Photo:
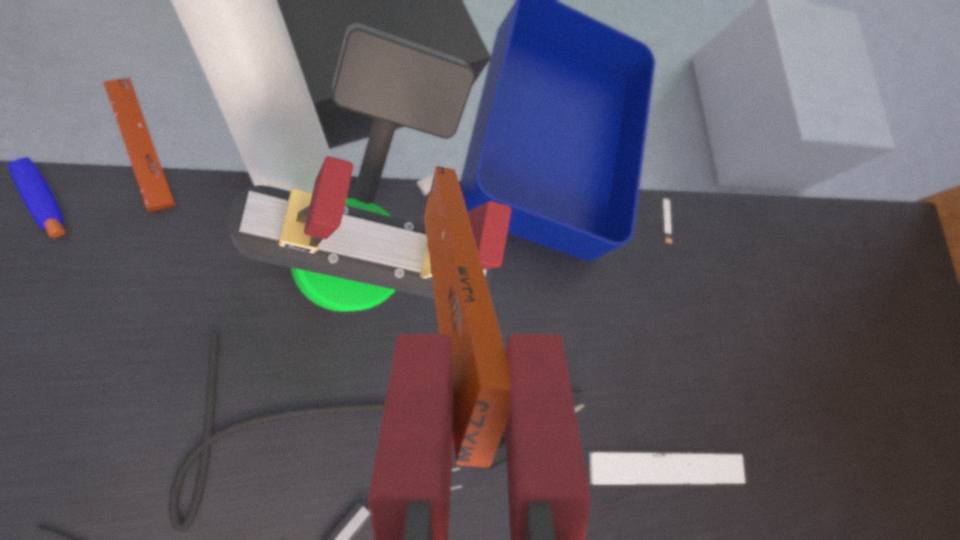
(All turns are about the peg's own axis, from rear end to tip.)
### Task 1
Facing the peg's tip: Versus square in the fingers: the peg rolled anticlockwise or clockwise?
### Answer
Anticlockwise
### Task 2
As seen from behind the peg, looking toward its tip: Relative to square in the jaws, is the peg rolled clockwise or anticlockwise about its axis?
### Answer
Clockwise
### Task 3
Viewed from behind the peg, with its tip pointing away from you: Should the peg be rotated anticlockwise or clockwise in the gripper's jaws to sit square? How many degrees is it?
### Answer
Anticlockwise, 15°
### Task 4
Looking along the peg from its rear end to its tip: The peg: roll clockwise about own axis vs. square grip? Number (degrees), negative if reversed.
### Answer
15
